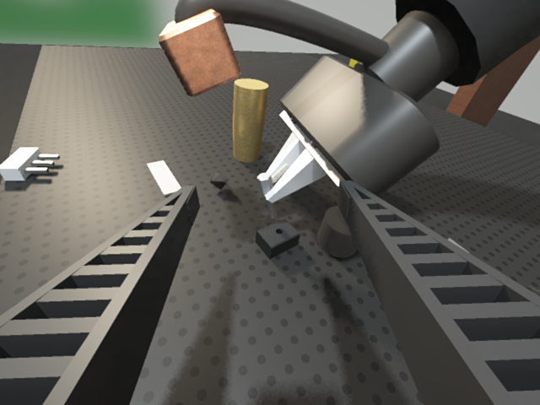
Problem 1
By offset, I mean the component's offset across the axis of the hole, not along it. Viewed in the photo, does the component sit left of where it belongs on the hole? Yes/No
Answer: Yes
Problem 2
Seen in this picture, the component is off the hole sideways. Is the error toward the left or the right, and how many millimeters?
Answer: Toward the left, 6.7 mm
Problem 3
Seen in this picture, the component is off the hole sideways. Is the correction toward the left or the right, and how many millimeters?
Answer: Toward the right, 6.7 mm
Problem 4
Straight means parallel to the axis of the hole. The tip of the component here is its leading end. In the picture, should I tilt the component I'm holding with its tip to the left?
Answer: Yes
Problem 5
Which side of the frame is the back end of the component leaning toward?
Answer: Left
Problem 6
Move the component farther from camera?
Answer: No
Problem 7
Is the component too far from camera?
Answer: Yes
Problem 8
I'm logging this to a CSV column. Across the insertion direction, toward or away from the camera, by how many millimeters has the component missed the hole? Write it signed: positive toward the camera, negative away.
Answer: -8.2
